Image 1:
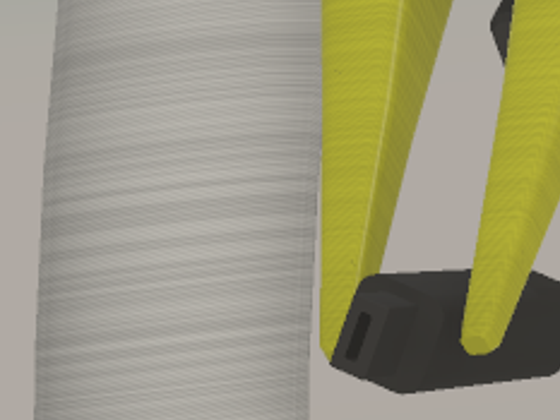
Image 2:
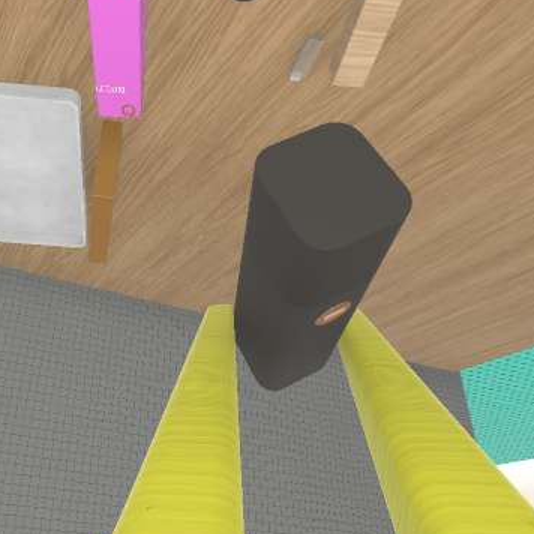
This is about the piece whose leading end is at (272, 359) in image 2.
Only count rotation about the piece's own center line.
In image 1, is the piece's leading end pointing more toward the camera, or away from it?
toward

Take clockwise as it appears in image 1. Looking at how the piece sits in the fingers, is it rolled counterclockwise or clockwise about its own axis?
clockwise

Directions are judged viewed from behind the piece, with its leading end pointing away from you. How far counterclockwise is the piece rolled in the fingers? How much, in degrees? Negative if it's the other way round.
27

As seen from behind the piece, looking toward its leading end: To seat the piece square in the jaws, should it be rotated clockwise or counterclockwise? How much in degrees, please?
27 degrees clockwise
